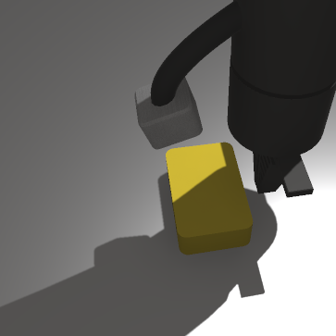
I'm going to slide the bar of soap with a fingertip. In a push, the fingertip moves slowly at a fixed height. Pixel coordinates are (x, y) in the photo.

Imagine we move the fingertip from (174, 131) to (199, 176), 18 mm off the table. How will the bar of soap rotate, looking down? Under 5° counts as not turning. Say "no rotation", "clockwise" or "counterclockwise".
no rotation
